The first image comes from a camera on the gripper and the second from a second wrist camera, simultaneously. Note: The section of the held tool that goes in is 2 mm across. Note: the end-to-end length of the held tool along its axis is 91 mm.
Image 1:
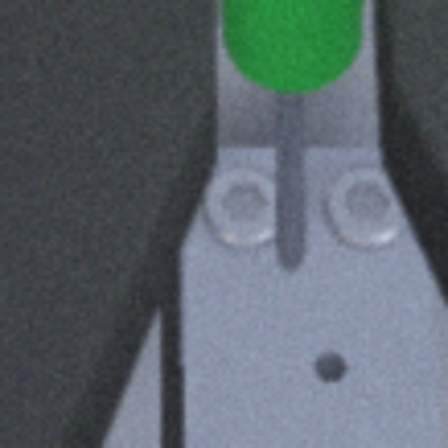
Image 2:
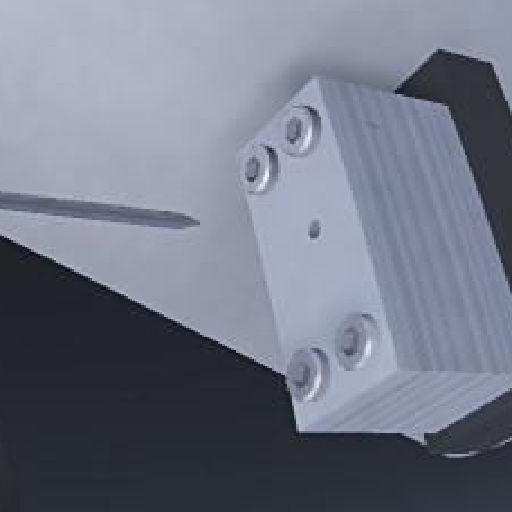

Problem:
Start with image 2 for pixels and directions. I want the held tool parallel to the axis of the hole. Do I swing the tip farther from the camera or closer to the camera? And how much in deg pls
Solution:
Farther, 1 deg

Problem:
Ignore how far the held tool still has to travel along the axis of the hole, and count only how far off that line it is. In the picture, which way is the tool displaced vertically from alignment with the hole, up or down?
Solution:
Down

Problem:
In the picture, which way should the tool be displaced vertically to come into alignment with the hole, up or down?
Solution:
Up

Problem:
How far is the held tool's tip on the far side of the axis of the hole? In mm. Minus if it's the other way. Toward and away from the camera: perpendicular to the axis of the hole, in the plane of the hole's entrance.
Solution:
3.4

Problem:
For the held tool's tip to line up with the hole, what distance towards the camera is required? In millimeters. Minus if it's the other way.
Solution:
3.4

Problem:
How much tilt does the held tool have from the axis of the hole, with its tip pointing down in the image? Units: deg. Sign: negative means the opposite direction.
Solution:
-1
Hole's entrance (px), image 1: (330, 367)
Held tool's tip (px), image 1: (290, 272)
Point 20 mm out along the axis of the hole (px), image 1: (343, 258)
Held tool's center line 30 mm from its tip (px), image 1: (291, 71)
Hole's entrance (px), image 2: (314, 229)
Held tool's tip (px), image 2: (200, 223)
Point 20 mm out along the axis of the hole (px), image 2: (186, 212)
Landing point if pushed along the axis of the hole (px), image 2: (296, 236)
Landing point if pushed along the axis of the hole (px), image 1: (284, 355)
